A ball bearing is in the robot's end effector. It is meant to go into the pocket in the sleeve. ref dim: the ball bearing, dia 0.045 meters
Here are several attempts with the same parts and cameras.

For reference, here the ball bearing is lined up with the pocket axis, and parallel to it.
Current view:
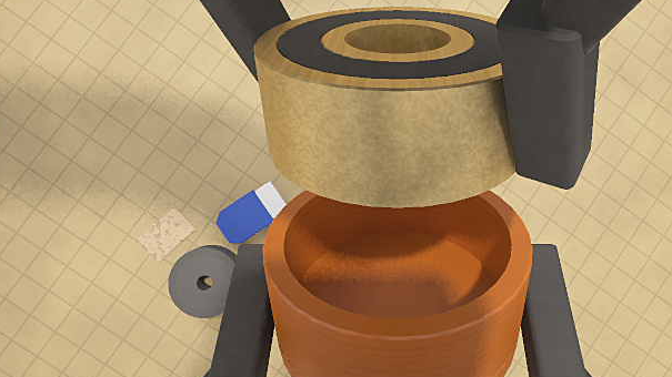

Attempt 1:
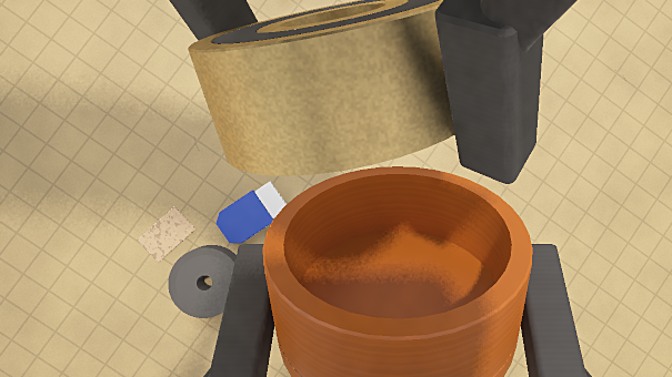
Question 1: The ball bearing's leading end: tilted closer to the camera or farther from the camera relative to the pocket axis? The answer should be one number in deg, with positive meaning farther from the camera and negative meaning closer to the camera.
-8

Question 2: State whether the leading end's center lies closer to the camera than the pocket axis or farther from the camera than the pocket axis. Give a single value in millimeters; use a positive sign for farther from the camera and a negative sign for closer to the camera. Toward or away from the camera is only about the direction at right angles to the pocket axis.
-0.7
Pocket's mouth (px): x=397, y=231

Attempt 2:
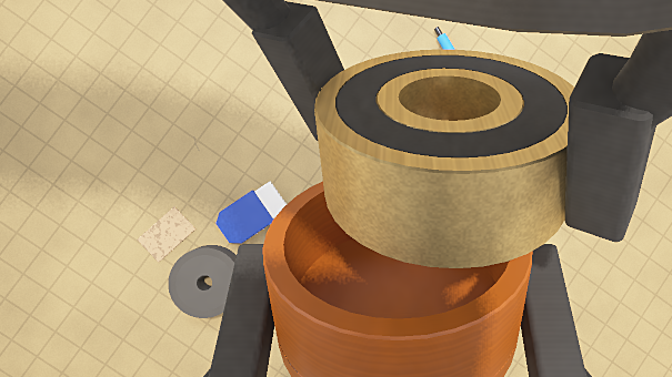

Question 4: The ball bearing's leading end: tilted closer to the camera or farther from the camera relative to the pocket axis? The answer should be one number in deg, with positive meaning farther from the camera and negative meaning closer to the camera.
3
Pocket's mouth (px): x=397, y=231

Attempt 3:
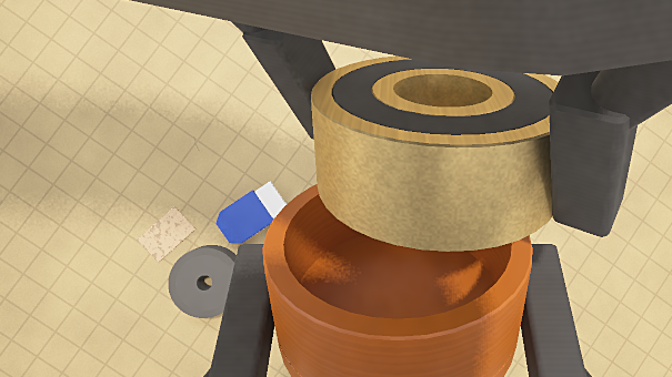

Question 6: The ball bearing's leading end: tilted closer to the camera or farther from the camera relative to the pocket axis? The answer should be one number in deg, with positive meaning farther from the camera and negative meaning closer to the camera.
-2

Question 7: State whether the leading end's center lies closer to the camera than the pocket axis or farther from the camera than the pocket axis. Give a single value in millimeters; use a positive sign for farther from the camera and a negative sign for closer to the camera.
1.1
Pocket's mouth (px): x=397, y=231

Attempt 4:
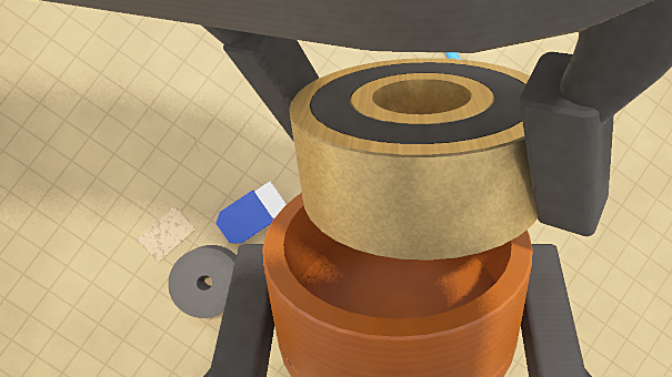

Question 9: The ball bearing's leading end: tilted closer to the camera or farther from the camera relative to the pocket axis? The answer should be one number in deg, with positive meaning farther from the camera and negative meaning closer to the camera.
-2
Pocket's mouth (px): x=397, y=231

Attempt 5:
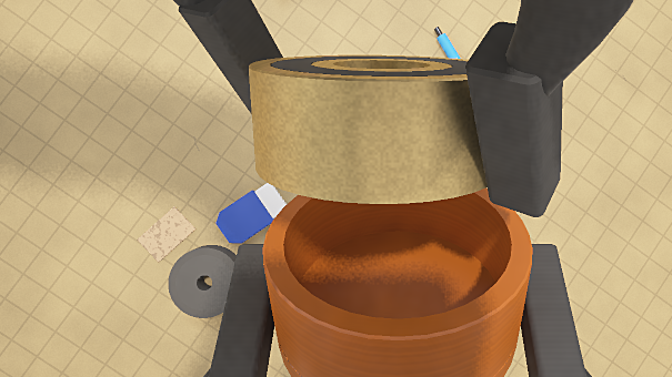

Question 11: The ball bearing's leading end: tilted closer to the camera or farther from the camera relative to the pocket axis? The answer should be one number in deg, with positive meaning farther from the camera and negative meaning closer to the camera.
-14

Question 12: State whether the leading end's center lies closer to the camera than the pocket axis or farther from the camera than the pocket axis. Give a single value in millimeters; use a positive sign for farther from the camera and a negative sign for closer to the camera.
0.7
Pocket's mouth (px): x=397, y=231

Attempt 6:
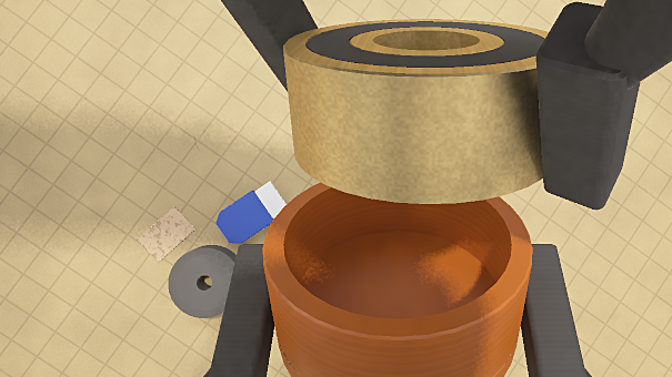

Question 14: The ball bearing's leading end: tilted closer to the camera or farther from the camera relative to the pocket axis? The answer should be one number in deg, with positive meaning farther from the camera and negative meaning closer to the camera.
-5

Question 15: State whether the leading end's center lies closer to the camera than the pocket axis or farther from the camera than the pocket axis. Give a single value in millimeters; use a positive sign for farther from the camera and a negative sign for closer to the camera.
-2.0
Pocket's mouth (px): x=397, y=231

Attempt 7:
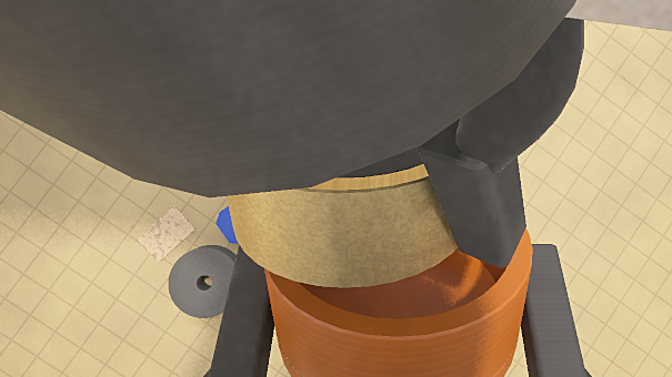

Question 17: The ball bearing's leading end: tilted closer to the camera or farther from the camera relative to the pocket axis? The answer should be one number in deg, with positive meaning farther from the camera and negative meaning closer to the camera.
0

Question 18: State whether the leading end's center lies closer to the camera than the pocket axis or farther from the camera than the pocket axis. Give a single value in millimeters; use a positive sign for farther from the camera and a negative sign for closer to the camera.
-0.6
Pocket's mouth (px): x=397, y=231
